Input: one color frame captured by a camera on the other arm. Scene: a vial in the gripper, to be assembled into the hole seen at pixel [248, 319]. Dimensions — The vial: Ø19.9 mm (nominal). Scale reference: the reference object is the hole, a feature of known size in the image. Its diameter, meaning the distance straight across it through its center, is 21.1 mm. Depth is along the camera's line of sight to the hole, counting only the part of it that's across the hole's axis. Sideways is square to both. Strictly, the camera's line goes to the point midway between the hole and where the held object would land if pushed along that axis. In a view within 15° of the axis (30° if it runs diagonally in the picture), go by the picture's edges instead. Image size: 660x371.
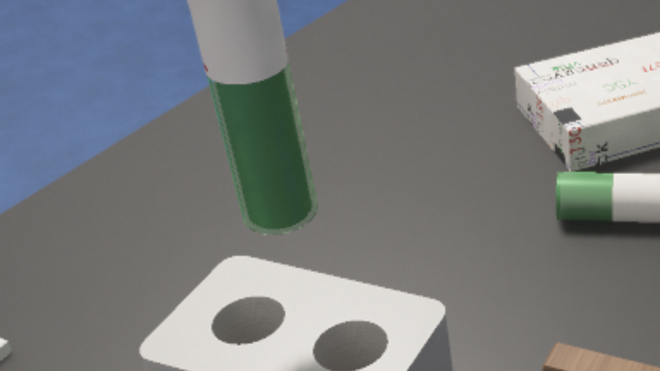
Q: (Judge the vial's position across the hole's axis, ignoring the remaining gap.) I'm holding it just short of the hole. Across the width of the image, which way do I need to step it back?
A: To the left.
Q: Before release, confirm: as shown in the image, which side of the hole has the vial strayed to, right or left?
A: Right
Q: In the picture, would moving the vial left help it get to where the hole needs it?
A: Yes
